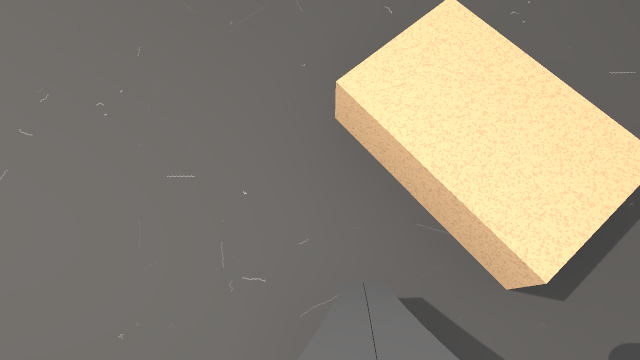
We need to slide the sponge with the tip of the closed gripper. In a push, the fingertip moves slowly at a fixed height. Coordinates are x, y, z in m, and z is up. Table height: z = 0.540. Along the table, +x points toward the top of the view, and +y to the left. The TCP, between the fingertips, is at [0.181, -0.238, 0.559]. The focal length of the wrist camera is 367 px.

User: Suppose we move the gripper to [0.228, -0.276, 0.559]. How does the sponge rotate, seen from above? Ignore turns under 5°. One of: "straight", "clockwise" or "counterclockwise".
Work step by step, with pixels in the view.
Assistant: The push goes from [362, 290] to [465, 148].
In the view, it goes mostly up.
The center of mass is at [477, 135]. Projected to the push's height, it's at [483, 127].
The push's line passes through the center of mass.
Pushing up, through the center of mass, slides it with almost no turn.
Answer: straight

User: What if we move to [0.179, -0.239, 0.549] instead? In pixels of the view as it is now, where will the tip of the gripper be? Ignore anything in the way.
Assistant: [364, 299]

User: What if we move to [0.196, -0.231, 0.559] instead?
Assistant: [338, 240]
